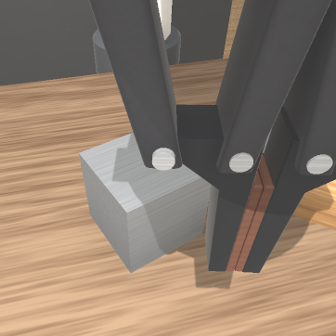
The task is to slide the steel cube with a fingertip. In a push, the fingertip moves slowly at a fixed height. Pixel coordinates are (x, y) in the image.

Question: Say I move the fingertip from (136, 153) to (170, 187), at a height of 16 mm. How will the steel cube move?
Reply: It slides, and turns clockwise by about 35° (seen from above).
